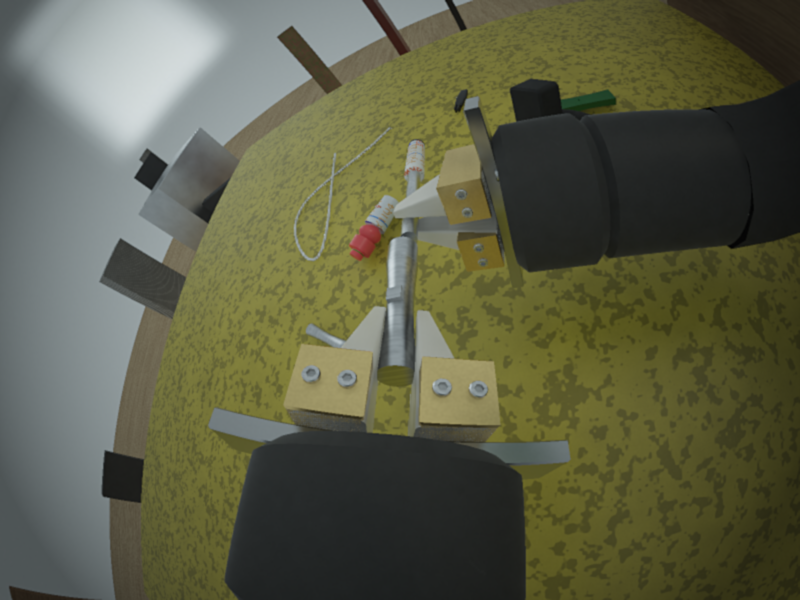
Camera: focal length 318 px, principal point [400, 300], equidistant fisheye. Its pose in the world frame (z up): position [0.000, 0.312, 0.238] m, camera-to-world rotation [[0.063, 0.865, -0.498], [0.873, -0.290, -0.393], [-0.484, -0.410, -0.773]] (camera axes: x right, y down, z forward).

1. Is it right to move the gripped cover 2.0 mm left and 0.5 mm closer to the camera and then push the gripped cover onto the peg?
No. That move goes the wrong way. Shift the gripped cover 2.0 mm right and 0.5 mm closer to the camera. Then push it straight on.
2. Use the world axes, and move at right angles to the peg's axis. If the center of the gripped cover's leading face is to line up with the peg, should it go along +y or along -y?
+y
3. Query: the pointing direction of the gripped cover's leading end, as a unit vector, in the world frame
[-0.97, -0.03, -0.26]
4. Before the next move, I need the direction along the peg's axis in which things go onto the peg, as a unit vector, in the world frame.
[-0.96, 0.00, -0.27]
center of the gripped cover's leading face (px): [403, 248]
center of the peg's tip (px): [408, 238]
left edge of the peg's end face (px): [400, 238]
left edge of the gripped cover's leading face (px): [388, 247]
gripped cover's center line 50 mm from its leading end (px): [397, 350]
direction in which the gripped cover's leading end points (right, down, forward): [0.04, -0.72, 0.69]
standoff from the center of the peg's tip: 6.5 mm
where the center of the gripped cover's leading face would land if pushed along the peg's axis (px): [404, 239]
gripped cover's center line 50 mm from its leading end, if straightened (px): [392, 350]
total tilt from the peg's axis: 2°
